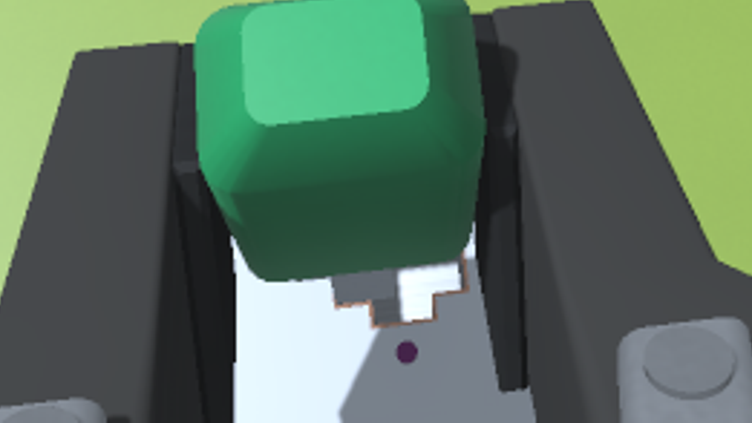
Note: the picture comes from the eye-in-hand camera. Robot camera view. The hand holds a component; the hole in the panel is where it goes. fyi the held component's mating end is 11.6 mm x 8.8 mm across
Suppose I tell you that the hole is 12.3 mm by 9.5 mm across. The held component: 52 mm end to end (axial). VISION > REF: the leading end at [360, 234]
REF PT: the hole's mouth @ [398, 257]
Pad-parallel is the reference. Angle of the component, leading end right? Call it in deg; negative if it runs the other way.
1
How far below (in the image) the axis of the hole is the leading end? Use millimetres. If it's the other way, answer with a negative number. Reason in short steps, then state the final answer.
Leading end at [360, 234], hole at [398, 257]
Gap along the axis ≈ 19.0 mm
Pushed straight in, it lands at [367, 275]
Its miss has a component of 18.1 px toward the bottom of the picture
Scale that way ≈ 10.88 px/mm
Offset = 18.1 / 10.88 = 1.7 mm
=> 1.7
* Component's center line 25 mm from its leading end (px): [350, 164]
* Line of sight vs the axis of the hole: 11°
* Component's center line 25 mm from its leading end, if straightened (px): [347, 164]
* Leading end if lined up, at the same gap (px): [394, 214]
